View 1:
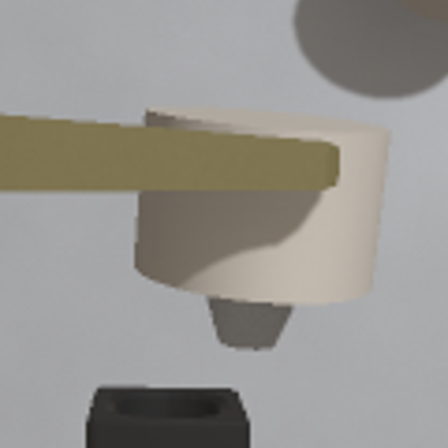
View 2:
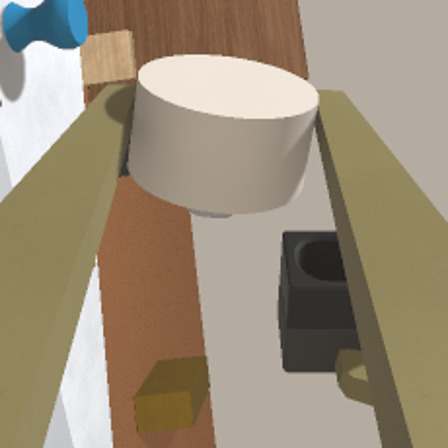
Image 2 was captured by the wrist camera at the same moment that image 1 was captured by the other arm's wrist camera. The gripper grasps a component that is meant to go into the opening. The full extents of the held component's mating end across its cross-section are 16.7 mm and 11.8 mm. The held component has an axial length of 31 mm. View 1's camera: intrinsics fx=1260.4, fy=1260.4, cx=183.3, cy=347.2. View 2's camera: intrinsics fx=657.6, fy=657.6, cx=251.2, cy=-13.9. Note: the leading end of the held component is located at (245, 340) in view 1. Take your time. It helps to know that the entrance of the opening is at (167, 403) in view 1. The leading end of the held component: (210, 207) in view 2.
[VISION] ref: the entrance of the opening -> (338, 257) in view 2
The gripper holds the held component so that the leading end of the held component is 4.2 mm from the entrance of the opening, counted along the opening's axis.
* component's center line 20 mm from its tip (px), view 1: (259, 198)
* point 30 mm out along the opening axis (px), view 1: (173, 147)
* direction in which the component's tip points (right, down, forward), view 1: [-0.08, 0.97, 0.24]
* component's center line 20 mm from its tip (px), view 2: (222, 128)
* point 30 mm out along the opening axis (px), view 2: (350, 135)
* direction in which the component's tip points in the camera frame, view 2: [-0.15, 0.96, 0.24]
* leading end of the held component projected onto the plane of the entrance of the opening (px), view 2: (210, 222)
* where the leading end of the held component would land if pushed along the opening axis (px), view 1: (244, 369)

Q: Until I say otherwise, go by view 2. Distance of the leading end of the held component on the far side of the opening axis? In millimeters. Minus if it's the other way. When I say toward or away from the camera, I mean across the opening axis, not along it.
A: +8.0

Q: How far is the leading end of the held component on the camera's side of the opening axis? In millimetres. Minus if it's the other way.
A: -8.0

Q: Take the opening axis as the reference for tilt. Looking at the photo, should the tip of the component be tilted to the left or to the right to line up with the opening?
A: To the right.

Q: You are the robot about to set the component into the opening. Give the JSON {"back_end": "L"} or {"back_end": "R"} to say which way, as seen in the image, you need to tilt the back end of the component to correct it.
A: {"back_end": "L"}

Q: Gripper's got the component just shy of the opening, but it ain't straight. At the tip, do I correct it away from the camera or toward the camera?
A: Away

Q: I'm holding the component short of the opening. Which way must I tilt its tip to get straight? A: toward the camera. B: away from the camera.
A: B

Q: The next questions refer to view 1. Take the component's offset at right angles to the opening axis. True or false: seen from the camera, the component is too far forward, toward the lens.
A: False

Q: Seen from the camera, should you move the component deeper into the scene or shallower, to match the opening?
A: Shallower
